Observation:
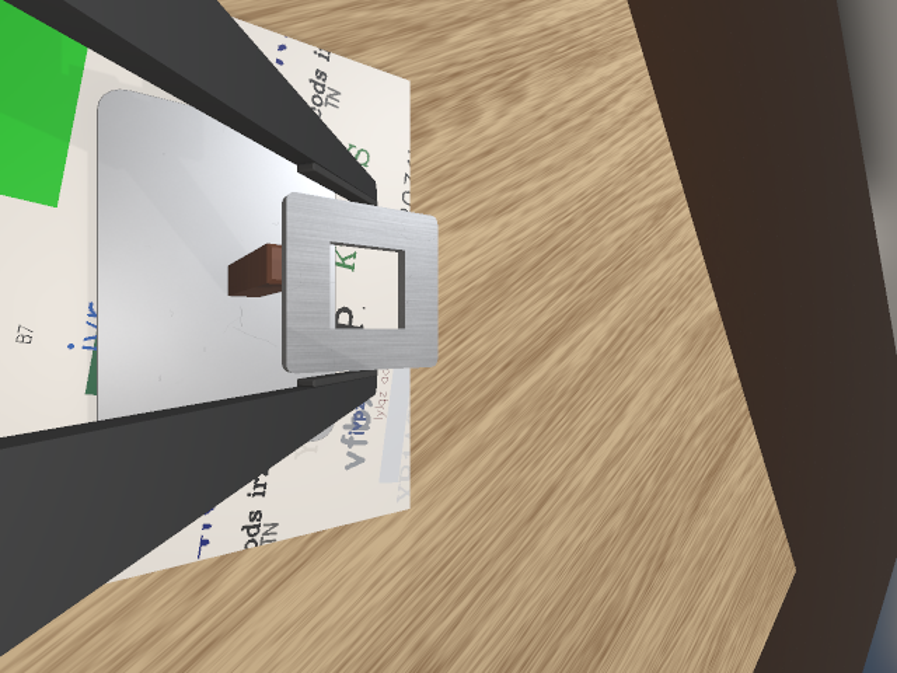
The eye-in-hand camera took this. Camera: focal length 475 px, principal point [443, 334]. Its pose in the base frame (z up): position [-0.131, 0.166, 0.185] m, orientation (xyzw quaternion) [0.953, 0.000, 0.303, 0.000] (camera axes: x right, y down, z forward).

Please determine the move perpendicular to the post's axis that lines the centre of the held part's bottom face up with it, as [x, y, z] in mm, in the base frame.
[-16.8, 7.2, 0.0]

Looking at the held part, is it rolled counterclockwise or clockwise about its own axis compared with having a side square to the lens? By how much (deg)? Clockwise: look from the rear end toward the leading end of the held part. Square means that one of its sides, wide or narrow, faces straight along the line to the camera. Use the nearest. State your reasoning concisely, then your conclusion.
Across its leading end, its midline runs from [362, 208] to [363, 369]
Square to the camera, that would run from [346, 207] to [378, 366]
So it's rolled about 13° clockwise
Answer: Clockwise, 13°

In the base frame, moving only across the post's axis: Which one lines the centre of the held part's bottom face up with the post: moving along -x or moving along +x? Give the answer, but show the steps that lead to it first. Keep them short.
Move toward the bottom of the picture ≈ -12.1 mm, along [0.31, -0.95, 0.00]
Move to the far side ≈ -13.7 mm, along [0.95, 0.31, 0.00]
x: -12.1 × 0.31 + -13.7 × 0.95 = -16.8 mm
Answer: -x

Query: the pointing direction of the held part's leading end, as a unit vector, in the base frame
[0.00, 0.00, -1.00]

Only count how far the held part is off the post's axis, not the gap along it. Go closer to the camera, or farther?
Closer.

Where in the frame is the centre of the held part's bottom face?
[362, 288]

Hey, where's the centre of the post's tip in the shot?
[288, 264]

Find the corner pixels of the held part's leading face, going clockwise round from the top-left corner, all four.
[281, 194], [429, 219], [430, 366], [281, 372]

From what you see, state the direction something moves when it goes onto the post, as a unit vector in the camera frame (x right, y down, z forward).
[-0.58, 0.00, 0.82]

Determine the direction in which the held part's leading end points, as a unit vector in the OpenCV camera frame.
[-0.58, 0.00, 0.82]

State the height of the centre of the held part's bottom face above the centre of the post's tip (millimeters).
14.4 mm

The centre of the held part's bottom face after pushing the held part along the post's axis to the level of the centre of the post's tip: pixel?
[342, 292]
